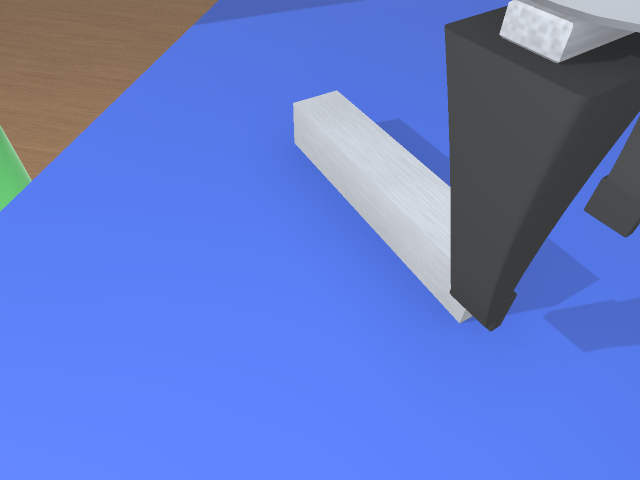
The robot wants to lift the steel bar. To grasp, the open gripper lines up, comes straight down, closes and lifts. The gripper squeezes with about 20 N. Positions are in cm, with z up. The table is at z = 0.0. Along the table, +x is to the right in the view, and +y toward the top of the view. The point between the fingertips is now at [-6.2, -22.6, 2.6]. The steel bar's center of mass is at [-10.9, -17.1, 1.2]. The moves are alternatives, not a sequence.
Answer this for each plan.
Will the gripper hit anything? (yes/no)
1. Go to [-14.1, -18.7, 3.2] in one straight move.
no
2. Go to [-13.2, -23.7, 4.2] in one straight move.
no
